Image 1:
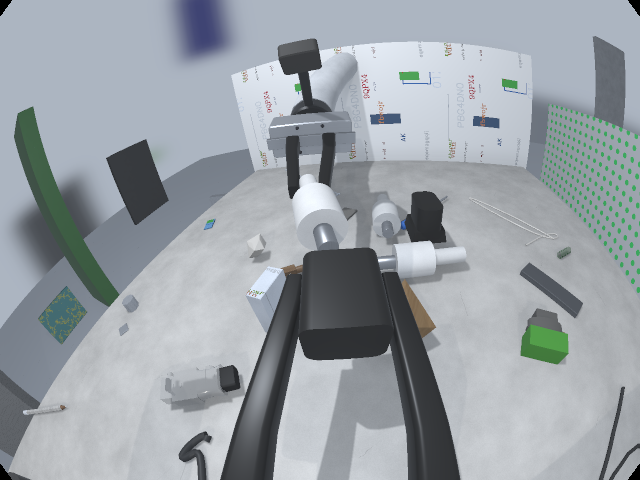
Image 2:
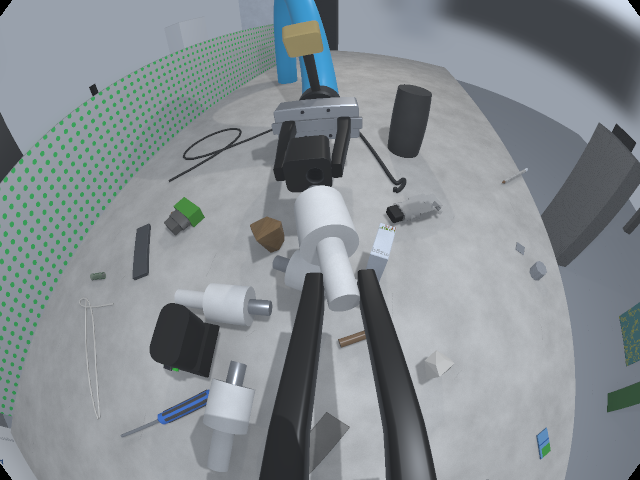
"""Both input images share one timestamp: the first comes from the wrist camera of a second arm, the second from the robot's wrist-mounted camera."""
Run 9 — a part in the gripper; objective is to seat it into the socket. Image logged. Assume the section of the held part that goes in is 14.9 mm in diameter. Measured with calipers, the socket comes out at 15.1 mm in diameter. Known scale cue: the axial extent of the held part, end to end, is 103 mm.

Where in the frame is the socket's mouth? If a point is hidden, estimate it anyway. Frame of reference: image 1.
(329, 271)
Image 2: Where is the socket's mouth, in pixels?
(315, 175)
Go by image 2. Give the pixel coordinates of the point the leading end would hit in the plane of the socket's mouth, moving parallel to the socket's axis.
(315, 177)
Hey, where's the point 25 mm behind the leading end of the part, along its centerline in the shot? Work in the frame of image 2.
(320, 210)
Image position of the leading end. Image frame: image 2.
(315, 191)
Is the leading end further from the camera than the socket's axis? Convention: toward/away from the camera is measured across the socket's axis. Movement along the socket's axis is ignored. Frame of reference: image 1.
yes
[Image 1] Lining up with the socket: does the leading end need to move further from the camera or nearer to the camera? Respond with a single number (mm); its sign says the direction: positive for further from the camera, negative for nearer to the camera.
-1.8
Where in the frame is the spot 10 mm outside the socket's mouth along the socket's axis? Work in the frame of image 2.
(314, 182)
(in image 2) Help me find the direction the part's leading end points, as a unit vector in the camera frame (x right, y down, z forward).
[-0.17, -0.71, 0.68]
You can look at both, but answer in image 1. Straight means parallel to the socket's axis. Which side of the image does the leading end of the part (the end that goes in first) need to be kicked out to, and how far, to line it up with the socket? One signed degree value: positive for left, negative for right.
10.0°
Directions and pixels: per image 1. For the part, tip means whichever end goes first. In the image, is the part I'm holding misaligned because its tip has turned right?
Yes
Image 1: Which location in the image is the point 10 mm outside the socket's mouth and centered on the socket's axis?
(329, 259)
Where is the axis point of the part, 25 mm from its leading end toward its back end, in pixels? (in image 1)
(321, 227)
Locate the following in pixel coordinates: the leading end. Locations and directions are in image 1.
(328, 249)
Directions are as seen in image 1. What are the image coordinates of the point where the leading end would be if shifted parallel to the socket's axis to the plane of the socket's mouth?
(329, 273)
